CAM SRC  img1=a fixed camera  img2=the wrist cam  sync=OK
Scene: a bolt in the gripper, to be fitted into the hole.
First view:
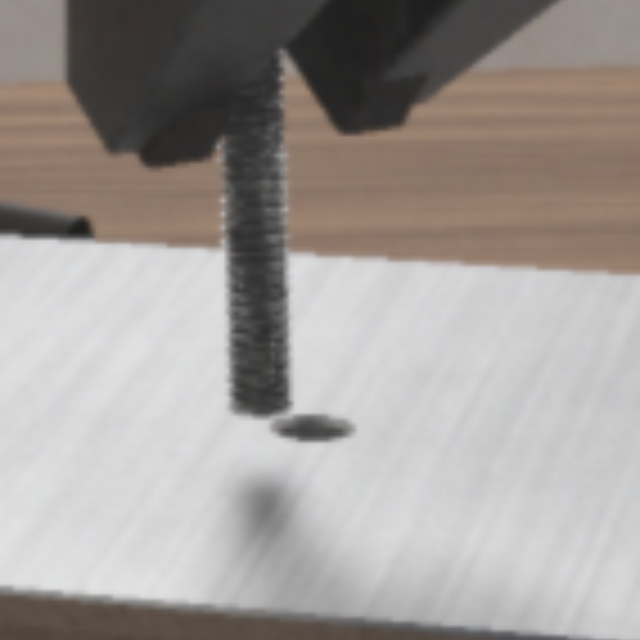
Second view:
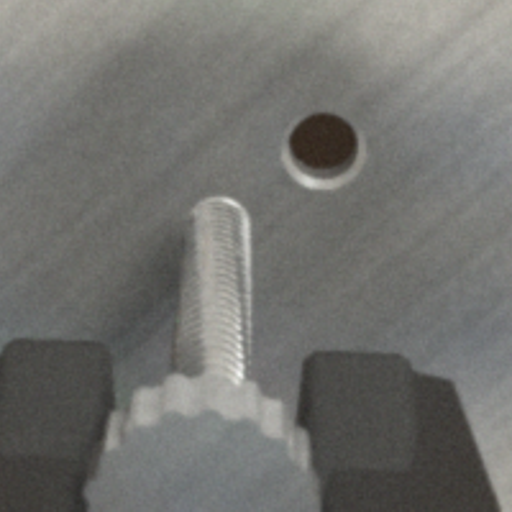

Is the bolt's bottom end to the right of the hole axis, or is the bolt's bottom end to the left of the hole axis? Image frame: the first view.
Left
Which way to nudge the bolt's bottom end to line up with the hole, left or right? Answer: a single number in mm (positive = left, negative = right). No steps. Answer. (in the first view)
-4
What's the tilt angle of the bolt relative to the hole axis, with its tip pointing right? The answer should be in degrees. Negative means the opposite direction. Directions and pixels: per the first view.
0
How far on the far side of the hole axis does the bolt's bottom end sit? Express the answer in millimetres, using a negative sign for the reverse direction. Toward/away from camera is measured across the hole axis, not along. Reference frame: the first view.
-8
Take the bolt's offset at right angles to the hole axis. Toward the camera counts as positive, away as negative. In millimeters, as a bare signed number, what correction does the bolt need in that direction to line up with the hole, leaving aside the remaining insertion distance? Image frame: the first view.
-8
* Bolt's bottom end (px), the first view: (260, 409)
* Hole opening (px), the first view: (312, 427)
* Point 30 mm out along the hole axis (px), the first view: (303, 38)
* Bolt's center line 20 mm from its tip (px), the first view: (252, 144)
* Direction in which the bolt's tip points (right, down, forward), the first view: [0.05, 0.99, 0.12]
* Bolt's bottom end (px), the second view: (218, 226)
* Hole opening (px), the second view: (323, 149)
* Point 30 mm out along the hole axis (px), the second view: (350, 351)
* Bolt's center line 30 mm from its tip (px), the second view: (204, 466)
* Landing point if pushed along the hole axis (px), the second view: (219, 204)
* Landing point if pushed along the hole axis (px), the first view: (261, 462)
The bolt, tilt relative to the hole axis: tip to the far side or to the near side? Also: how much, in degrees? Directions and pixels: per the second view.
0 degrees
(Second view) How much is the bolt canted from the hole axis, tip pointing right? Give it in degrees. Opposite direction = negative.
0
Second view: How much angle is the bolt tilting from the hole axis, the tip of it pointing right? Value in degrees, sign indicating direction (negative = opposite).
0
